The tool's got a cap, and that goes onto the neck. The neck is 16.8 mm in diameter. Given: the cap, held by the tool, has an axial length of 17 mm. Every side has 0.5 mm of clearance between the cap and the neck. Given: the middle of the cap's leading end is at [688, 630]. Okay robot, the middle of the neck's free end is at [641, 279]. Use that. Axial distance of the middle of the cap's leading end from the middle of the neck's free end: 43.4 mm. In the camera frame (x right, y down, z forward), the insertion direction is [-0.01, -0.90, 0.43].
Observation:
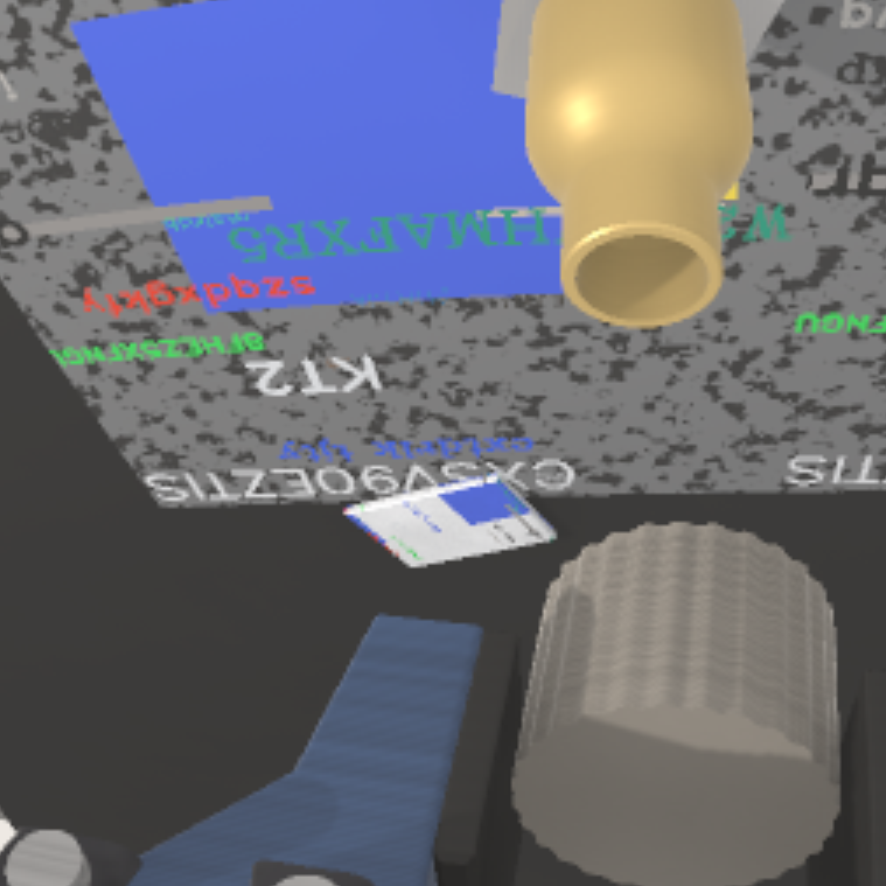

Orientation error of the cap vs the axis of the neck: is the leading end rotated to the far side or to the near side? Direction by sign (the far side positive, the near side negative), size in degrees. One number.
20
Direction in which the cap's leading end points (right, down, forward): [0.09, -0.70, 0.70]
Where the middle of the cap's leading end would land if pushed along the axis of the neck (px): [672, 210]
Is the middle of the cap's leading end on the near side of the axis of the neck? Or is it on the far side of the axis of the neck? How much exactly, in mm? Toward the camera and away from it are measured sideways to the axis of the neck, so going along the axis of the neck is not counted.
Near side, 10.2 mm
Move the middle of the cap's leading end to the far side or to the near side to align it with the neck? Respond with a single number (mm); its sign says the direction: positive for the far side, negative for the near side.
10.2
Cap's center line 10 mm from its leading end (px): [680, 733]
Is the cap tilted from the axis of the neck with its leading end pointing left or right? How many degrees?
Right, 5 degrees
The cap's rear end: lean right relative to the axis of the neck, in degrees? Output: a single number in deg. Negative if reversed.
-5
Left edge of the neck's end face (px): [560, 282]
